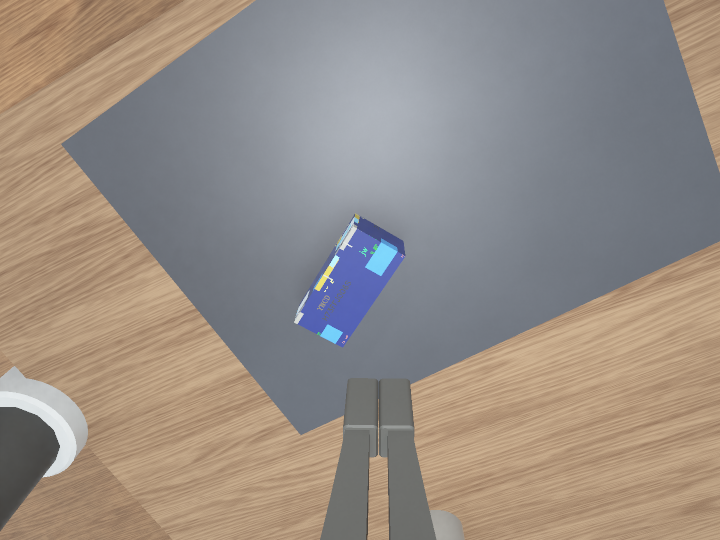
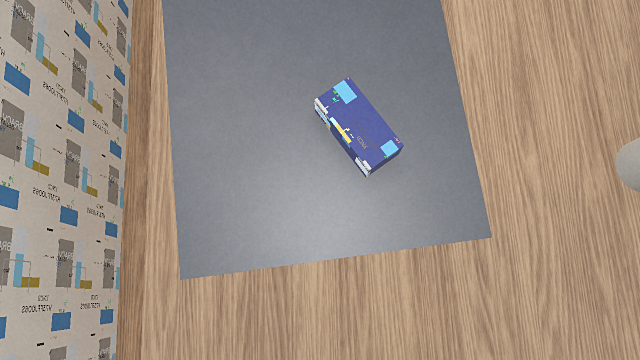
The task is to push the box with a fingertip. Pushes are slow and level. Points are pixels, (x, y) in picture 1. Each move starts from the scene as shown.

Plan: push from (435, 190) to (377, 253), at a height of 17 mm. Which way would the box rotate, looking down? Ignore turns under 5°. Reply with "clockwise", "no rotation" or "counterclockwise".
no rotation

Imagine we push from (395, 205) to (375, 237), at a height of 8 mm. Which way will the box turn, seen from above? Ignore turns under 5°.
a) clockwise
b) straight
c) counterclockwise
b

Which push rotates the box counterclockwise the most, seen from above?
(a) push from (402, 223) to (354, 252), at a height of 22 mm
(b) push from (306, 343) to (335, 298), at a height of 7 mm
(a)

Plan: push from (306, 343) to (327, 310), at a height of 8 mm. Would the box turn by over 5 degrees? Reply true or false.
false

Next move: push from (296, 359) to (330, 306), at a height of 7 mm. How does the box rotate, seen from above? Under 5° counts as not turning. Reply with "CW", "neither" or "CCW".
neither

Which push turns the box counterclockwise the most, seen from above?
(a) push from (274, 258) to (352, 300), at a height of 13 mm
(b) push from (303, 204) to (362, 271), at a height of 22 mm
(a)
